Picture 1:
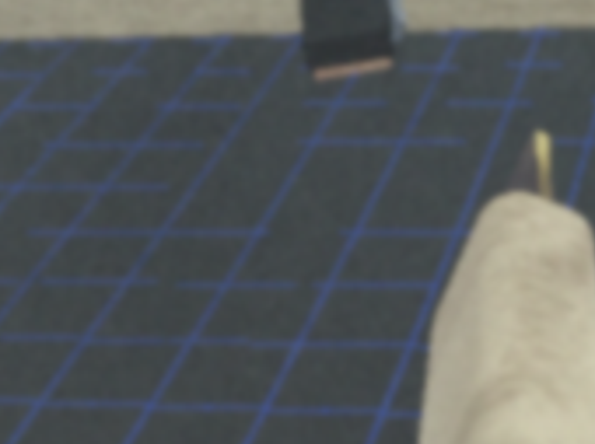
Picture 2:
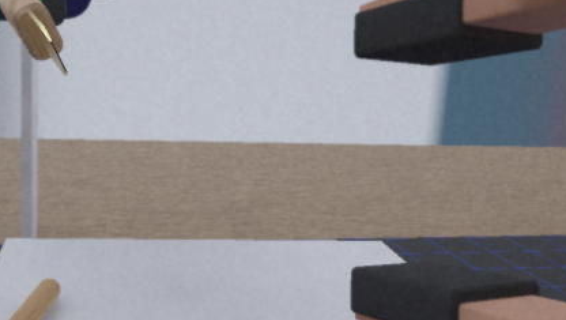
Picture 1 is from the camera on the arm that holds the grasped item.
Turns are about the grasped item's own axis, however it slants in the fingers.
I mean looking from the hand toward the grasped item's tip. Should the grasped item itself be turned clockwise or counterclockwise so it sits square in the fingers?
Counterclockwise
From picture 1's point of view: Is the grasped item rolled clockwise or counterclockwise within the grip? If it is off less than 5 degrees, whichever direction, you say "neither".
Clockwise
